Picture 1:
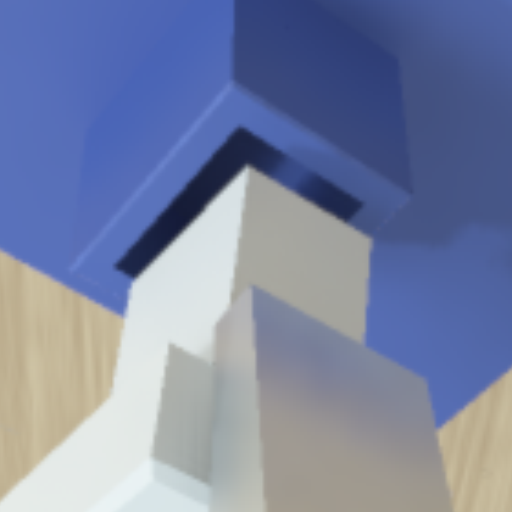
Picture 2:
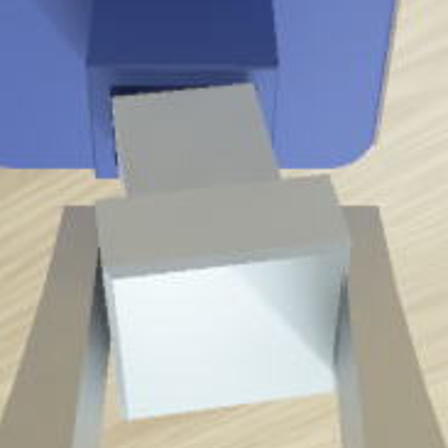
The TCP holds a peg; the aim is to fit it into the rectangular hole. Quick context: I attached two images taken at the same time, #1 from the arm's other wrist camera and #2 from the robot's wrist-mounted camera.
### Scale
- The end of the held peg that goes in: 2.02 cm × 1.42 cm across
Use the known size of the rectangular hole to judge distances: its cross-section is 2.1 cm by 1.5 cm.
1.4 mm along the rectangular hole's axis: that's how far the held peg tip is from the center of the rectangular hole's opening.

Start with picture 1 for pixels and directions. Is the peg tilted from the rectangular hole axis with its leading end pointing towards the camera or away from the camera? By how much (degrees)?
towards, 6°
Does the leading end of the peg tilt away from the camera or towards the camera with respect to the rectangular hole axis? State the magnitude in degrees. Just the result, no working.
towards, 6°
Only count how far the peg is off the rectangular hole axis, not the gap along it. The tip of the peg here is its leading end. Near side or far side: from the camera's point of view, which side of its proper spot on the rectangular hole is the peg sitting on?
Far side
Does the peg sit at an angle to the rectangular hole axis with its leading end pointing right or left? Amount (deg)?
right, 5°
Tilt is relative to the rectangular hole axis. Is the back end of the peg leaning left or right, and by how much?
Left, 5°
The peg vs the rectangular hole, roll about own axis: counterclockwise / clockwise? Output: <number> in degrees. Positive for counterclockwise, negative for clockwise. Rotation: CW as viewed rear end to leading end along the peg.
1
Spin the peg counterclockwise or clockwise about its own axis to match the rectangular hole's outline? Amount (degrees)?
clockwise, 1°
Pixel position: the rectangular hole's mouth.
(236, 236)
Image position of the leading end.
(249, 253)
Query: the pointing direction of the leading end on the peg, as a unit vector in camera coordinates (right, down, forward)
[0.10, -0.79, 0.60]
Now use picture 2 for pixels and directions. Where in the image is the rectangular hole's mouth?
(183, 126)
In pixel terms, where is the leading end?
(183, 124)
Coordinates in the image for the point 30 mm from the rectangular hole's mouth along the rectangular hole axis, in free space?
(182, 272)
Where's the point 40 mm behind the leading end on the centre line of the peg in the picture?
(227, 329)
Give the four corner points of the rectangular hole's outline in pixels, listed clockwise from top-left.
(109, 85), (255, 85), (251, 164), (114, 164)
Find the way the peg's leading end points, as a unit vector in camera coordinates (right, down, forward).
[-0.17, -0.71, 0.68]
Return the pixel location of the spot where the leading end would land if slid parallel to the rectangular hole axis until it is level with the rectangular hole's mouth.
(183, 118)
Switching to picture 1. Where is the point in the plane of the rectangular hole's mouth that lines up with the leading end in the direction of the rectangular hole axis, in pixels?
(249, 244)
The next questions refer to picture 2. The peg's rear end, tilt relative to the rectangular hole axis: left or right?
right
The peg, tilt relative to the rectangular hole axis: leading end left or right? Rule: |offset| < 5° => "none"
left
